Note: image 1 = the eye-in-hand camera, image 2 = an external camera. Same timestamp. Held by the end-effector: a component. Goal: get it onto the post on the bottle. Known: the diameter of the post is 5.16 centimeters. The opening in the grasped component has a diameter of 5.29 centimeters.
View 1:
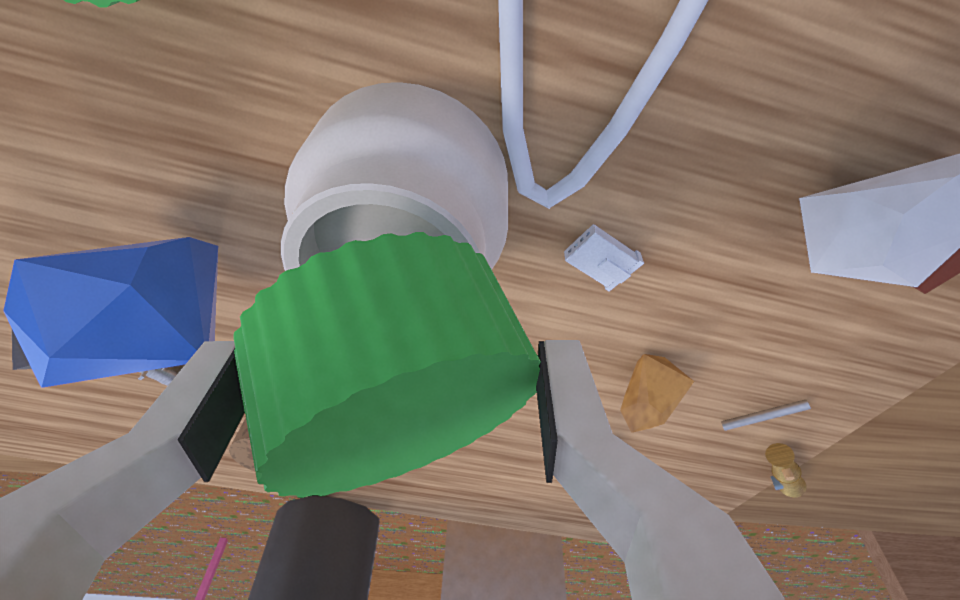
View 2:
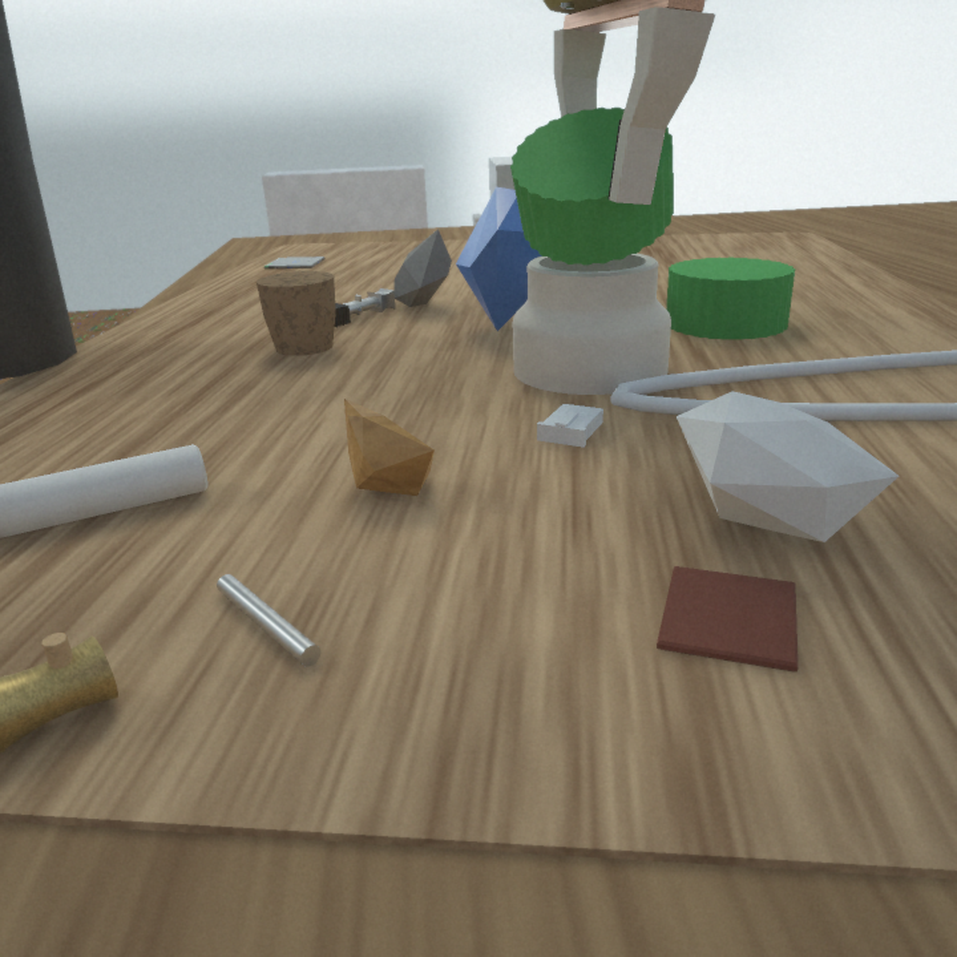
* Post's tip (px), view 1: (383, 275)
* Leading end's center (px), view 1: (375, 322)
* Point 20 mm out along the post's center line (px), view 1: (366, 333)
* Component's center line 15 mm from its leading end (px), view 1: (395, 379)
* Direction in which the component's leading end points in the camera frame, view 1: [-0.39, -0.79, 0.48]
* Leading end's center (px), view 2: (596, 215)
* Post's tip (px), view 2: (592, 261)
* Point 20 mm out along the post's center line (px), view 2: (593, 208)
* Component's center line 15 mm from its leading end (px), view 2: (593, 181)
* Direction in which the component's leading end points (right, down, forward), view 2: [0.21, 0.59, 0.78]
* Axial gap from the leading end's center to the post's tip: 17.5 mm
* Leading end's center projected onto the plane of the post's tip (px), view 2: (595, 261)
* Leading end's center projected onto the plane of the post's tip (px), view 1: (389, 272)
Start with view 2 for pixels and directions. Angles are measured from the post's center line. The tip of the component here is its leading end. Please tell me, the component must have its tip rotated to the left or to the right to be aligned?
To the left.
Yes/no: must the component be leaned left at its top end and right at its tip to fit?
no
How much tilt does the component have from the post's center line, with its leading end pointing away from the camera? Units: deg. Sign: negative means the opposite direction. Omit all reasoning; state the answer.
29
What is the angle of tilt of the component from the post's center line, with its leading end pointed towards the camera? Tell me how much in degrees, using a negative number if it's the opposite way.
-29
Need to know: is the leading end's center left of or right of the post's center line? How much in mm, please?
1.4 mm right
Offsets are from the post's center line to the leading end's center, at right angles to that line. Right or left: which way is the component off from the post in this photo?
It's off to the right.
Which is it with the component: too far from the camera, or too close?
Too close to the camera, 1.3 mm.
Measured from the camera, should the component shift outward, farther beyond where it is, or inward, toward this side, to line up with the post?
Outward
